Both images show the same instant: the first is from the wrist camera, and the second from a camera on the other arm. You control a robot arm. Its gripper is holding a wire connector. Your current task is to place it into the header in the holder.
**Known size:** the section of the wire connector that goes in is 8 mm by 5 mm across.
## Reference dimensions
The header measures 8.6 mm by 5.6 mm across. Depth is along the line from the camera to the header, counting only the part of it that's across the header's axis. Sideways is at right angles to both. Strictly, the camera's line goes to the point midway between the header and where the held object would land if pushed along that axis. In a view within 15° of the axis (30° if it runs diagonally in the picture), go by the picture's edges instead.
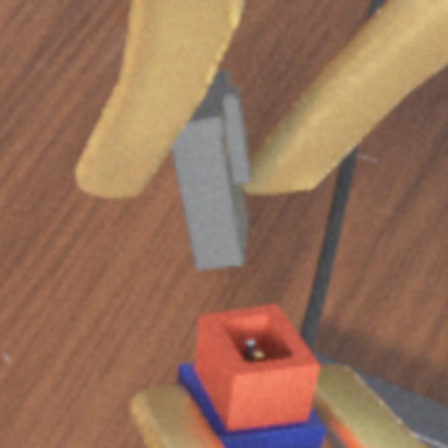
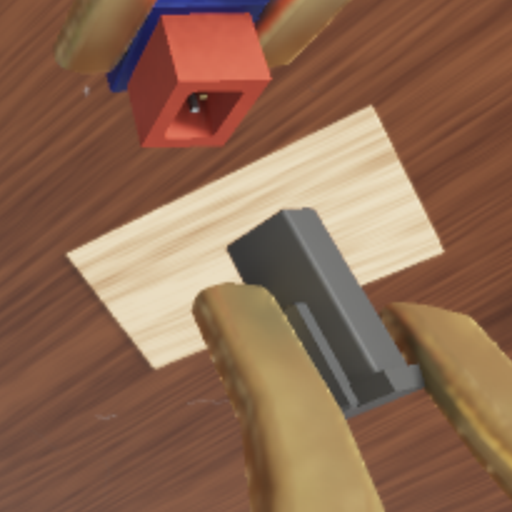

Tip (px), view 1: [222, 247]
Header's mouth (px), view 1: [256, 338]
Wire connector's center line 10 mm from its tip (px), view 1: [208, 173]
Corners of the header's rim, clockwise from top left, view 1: [219, 321], [267, 314], [296, 357], [245, 364]
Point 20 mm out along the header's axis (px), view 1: [279, 189]
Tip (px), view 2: [267, 227]
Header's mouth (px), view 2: [202, 115]
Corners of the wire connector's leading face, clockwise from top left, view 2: [222, 247], [282, 206], [315, 205], [254, 245]
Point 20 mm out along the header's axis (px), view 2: [249, 288]
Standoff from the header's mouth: 12.5 mm
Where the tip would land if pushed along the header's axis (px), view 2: [237, 124]
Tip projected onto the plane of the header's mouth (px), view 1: [212, 335]
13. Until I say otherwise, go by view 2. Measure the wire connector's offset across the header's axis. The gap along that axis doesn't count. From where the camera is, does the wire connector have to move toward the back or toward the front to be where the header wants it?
front
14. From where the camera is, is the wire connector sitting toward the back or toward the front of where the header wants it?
back
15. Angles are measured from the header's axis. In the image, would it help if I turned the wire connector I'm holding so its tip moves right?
Yes
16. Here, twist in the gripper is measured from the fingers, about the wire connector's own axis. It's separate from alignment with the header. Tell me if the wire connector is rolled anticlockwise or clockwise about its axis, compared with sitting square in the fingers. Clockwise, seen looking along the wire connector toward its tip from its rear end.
Clockwise
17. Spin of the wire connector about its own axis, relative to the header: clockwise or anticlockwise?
Clockwise
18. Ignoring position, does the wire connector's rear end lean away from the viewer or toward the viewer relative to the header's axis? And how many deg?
7 degrees away
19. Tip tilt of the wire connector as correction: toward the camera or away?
As correction, the tip should be tilted 7° away from the camera.
